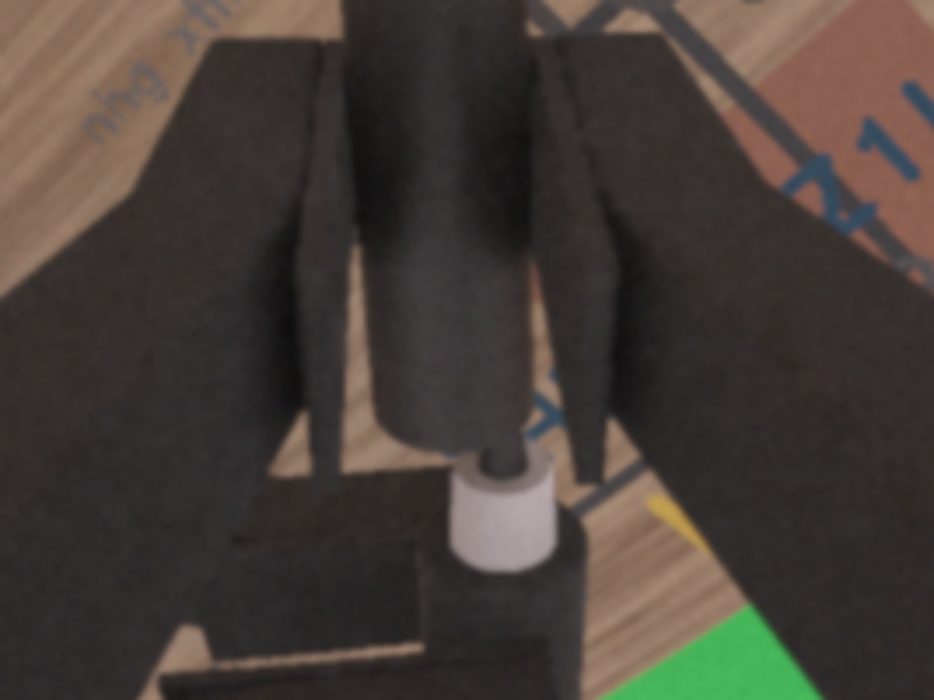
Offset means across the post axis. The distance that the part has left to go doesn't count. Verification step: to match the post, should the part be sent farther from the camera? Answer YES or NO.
YES
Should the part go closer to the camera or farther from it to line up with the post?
Farther
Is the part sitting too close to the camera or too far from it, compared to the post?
Too close
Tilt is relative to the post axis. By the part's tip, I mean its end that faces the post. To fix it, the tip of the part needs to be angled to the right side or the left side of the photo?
It needs to be angled to the left side.
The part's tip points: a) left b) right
b
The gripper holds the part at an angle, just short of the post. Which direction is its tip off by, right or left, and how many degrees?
Right, 1.5 degrees
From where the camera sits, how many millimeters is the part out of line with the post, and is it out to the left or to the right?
4.4 mm, to the left
